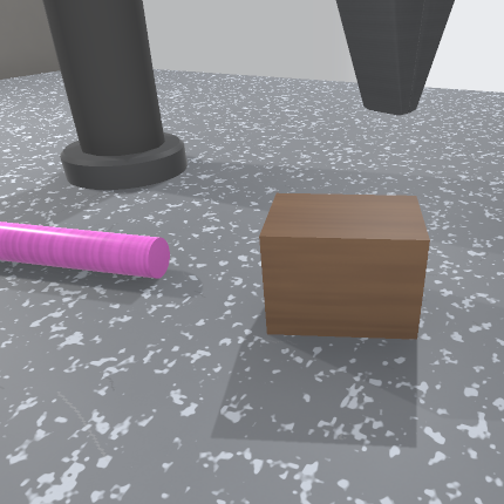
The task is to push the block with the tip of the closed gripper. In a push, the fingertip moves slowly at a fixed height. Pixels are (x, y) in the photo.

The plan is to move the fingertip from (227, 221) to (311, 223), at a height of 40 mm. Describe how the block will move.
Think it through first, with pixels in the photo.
In the photo, it goes mostly right.
The center of mass is at (343, 263). Projected to the push's height, it's at (344, 224).
The push's line passes through the center of mass.
Pushing right, through the center of mass, slides it with almost no turn.
Answer: It slides along with almost no turn.
